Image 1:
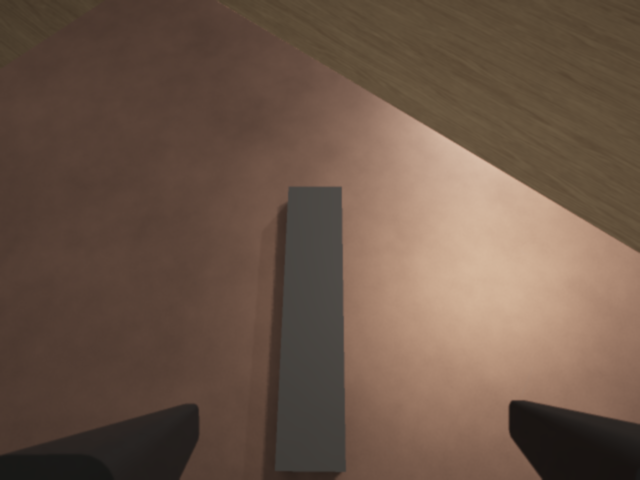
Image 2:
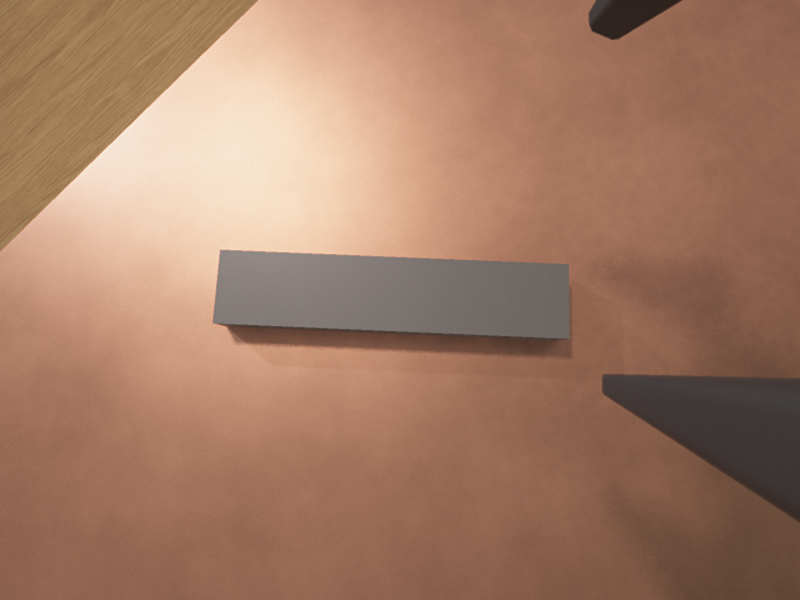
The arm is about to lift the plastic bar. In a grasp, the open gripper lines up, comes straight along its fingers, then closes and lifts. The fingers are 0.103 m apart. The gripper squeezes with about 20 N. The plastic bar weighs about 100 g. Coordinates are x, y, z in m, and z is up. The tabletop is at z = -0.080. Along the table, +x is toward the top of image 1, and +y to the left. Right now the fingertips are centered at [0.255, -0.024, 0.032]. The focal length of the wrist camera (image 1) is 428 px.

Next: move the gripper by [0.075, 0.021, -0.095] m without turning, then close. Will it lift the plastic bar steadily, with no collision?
Yes.

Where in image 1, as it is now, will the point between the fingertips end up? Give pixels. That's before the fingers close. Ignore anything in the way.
[304, 292]

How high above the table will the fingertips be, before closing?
0.017 m

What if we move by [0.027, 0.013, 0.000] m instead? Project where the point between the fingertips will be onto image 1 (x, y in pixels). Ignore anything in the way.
[316, 337]

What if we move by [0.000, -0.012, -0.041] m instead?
[375, 424]
